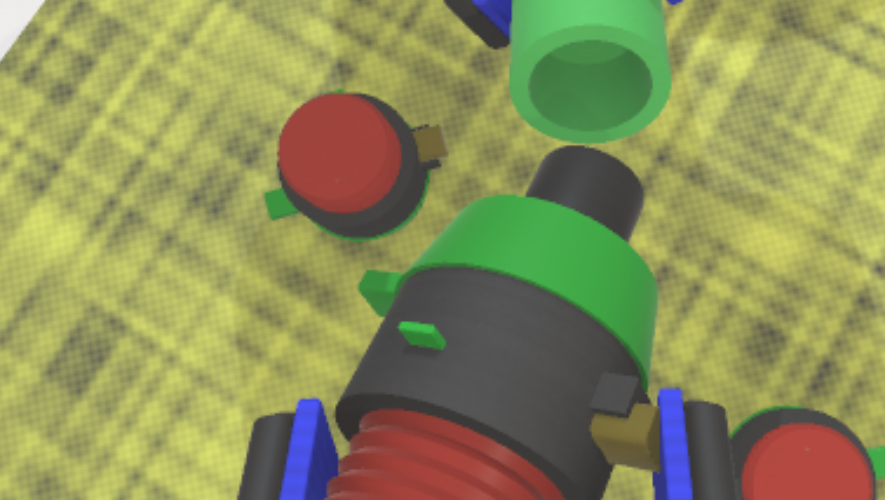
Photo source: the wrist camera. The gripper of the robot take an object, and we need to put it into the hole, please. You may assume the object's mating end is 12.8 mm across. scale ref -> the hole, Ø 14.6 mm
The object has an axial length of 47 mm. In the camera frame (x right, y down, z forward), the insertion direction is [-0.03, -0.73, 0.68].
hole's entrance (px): (590, 87)
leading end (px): (593, 181)
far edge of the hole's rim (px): (592, 131)
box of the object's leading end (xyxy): [544, 145, 643, 215]
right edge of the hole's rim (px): (652, 84)
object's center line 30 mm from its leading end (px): (490, 408)
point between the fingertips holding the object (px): (495, 438)
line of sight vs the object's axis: 56 deg
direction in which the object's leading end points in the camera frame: [0.35, -0.74, 0.57]
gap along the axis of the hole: 0.98 cm
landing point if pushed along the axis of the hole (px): (591, 120)
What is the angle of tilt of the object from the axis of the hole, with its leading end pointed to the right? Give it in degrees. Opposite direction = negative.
22
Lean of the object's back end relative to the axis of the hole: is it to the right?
no
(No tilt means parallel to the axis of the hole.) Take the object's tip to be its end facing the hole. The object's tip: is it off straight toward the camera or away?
Toward, by 5°.
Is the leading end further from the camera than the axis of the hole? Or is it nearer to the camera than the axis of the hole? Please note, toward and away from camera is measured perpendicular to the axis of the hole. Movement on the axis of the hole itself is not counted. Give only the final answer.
further
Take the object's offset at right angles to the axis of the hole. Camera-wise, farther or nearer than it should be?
Farther
